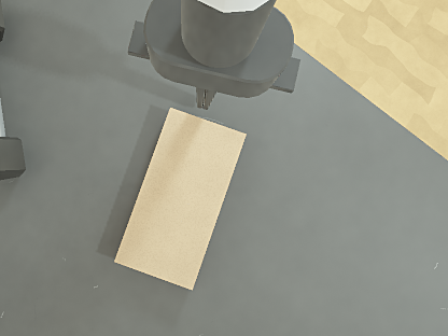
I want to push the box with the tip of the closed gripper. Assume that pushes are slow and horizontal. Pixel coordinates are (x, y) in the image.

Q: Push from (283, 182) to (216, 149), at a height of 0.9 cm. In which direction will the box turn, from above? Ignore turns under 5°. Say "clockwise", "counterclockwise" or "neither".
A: counterclockwise

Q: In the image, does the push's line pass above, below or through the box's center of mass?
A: Above it

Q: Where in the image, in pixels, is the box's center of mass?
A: (181, 197)

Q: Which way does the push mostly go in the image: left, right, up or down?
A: left
